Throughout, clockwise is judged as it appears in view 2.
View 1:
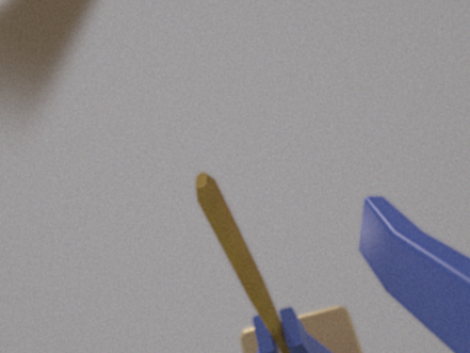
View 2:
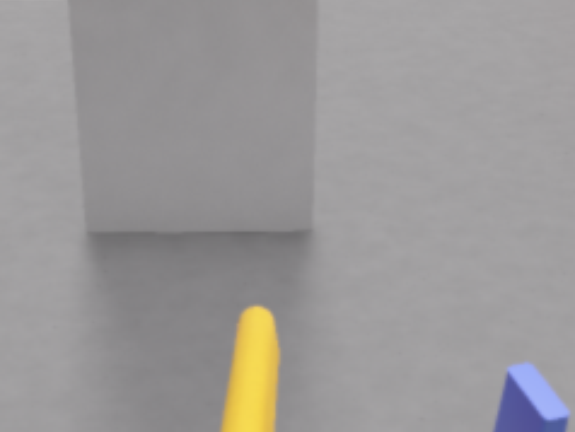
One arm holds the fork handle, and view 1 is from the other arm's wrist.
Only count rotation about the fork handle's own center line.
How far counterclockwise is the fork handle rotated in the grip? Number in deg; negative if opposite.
10
